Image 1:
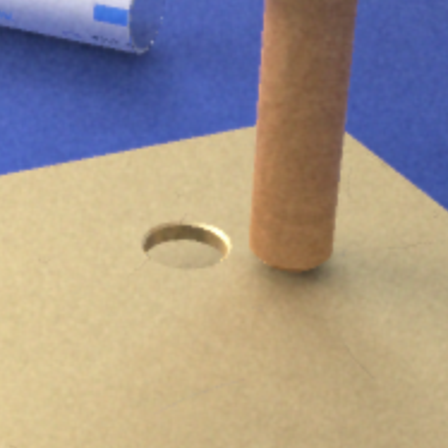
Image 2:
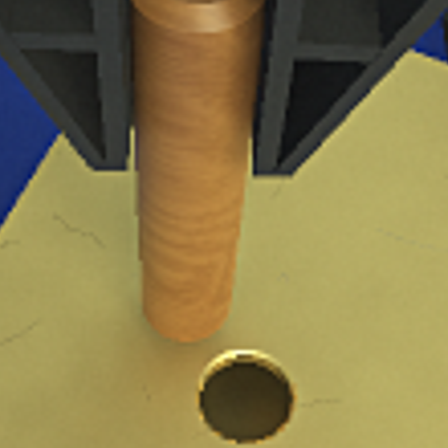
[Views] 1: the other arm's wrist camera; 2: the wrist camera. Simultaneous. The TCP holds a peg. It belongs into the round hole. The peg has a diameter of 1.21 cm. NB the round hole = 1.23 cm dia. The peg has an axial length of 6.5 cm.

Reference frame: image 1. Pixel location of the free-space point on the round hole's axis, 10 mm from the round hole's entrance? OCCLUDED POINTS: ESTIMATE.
(188, 185)
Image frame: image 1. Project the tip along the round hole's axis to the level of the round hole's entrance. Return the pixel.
(289, 256)
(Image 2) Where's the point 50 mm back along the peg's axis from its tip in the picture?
(194, 77)
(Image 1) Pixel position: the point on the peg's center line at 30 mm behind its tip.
(305, 68)
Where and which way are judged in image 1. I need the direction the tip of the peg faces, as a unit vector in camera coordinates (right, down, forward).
[0.00, 0.90, 0.43]
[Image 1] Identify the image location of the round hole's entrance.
(185, 244)
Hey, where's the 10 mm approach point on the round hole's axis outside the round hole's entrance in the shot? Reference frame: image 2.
(252, 367)
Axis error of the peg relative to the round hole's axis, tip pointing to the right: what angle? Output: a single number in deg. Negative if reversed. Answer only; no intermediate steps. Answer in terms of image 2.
0
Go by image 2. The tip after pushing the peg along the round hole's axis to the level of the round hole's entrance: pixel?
(186, 306)
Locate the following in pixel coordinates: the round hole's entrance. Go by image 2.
(246, 396)
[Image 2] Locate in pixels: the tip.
(186, 306)
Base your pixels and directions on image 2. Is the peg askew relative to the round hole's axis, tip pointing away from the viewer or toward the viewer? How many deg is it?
0°
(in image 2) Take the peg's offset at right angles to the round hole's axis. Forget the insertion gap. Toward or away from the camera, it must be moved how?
Toward the camera
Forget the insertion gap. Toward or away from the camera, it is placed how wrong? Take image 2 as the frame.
Too far away from the camera
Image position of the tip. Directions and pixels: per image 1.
(289, 255)
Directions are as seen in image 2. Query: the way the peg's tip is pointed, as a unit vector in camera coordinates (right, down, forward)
[0.02, 0.51, 0.86]
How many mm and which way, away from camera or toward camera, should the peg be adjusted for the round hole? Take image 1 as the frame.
1 mm away from the camera.
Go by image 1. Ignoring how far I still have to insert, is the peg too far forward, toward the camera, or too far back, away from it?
It's too far forward.
